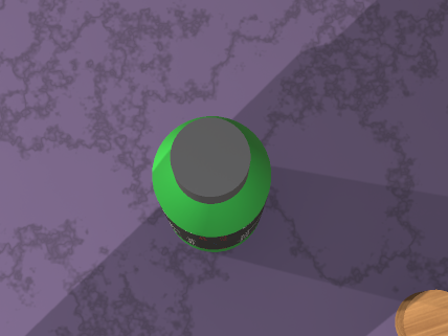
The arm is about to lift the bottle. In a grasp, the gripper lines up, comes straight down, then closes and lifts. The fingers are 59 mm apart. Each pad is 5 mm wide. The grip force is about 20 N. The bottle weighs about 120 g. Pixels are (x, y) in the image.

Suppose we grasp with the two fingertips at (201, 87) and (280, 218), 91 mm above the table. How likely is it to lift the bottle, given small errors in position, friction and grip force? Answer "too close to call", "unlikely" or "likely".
unlikely
